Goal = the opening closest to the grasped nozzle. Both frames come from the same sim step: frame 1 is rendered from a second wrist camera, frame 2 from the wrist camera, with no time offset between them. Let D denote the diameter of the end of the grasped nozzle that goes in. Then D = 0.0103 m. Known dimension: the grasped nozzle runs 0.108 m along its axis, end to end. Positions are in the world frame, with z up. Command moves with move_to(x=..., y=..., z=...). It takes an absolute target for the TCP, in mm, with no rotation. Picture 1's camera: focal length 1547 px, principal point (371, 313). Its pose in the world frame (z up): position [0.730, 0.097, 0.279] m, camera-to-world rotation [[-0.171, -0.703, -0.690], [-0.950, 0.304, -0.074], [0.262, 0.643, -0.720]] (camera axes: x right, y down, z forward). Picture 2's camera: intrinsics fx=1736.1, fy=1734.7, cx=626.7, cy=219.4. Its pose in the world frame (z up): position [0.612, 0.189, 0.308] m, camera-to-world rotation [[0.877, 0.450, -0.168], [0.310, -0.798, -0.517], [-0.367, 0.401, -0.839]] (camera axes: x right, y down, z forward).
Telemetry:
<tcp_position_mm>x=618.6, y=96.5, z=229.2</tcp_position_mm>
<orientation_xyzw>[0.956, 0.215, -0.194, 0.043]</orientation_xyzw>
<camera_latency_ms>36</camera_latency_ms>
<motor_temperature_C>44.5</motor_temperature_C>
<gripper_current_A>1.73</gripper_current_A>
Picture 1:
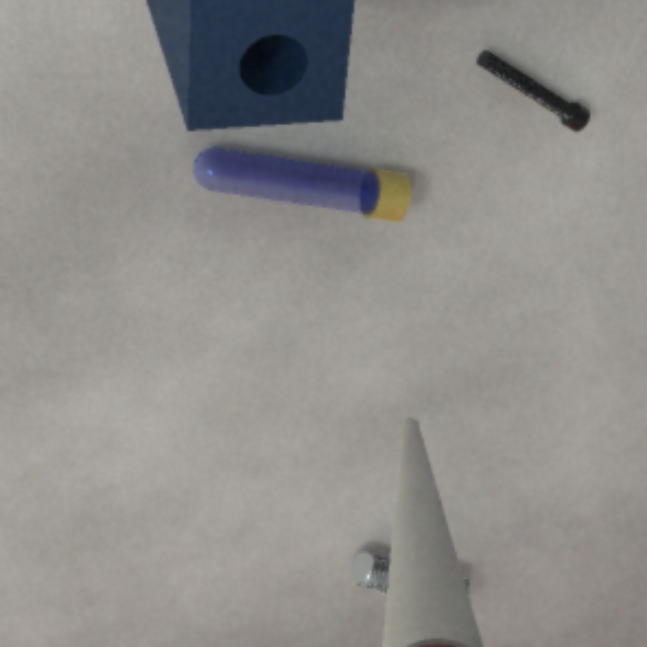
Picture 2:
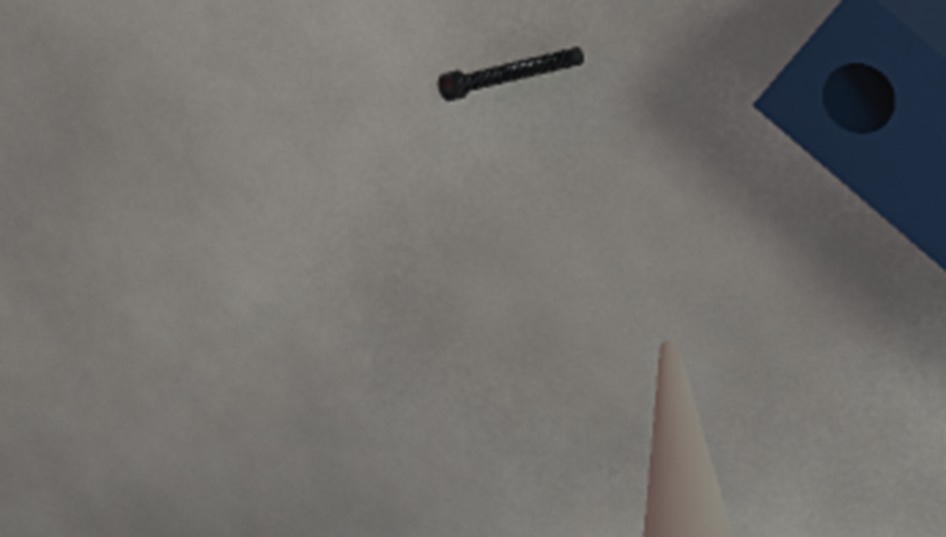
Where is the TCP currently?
x=618.6, y=96.5, z=229.2
